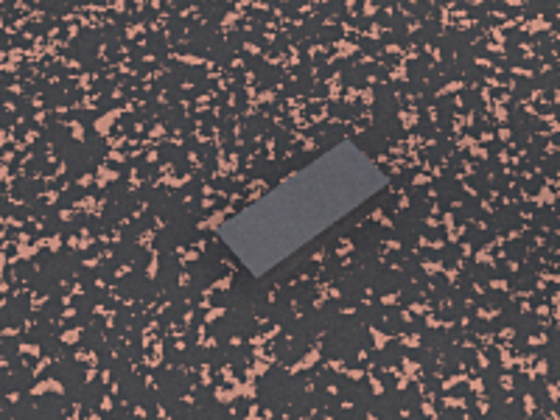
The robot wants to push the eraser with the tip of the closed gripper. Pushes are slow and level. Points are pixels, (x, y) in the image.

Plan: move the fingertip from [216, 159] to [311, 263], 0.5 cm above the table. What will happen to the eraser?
It slides, and turns counterclockwise by about 50° (seen from above).
